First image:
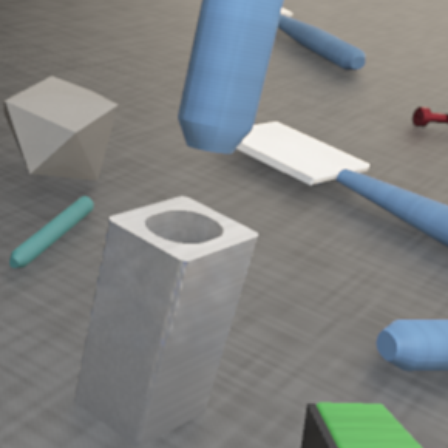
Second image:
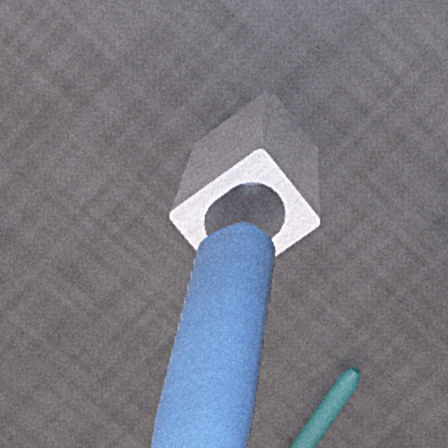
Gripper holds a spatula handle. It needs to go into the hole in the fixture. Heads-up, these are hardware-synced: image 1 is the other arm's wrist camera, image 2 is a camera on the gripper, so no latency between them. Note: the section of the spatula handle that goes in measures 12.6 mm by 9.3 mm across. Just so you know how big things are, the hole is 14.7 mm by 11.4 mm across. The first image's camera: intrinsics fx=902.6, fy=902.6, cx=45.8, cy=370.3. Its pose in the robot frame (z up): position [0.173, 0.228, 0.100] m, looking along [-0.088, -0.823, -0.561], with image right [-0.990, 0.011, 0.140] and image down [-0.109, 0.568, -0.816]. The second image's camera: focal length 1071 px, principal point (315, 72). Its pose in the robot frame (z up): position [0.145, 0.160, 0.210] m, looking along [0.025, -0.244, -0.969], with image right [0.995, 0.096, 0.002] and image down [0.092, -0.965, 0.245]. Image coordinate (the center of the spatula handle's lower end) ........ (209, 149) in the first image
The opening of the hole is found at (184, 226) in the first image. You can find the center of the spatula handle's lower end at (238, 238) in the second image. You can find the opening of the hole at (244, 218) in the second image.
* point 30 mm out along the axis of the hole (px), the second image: (231, 297)
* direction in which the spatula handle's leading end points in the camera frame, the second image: [0.05, -0.46, 0.89]
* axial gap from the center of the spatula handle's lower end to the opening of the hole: 14.6 mm
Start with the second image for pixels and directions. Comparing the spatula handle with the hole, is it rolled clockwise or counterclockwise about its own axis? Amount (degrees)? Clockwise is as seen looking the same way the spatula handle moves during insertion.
14° clockwise
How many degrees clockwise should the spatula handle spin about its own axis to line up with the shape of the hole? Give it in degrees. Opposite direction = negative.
-14
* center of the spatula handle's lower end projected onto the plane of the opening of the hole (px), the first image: (188, 233)
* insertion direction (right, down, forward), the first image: [-0.14, 0.82, 0.56]
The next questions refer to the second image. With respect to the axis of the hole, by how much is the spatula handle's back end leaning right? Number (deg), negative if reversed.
-1
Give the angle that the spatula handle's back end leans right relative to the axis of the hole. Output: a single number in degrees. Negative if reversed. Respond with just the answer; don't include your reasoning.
-1
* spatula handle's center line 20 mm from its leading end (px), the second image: (222, 322)
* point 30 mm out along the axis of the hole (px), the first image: (229, 44)
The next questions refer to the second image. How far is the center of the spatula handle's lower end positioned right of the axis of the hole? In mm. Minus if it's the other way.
-0.4
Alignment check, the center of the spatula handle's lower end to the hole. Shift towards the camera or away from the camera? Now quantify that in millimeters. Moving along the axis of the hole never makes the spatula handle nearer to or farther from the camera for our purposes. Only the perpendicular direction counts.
2.6 mm away
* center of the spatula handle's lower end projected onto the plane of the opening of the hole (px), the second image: (244, 204)
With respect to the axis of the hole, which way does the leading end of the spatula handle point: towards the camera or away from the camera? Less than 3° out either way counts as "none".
towards
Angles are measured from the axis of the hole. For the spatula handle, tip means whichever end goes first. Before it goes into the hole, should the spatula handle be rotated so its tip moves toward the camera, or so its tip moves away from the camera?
It should be rotated so its tip moves away from the camera.
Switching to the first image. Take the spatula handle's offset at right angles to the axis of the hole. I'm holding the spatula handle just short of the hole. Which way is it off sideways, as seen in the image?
Right.
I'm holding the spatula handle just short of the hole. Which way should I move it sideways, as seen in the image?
Left.
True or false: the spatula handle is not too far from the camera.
True
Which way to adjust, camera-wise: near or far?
Far.
